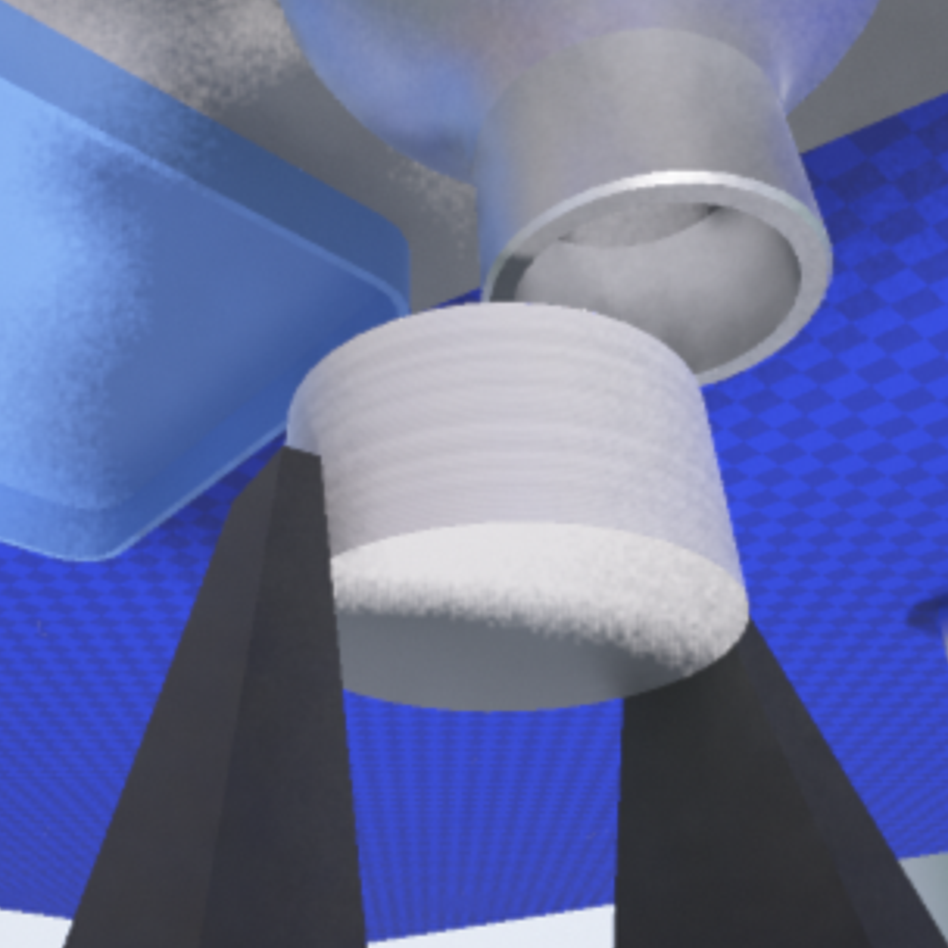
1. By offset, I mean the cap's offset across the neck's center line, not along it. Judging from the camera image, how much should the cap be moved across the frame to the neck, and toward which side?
14 mm toward the right

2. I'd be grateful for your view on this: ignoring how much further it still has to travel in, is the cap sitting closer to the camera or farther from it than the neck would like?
farther
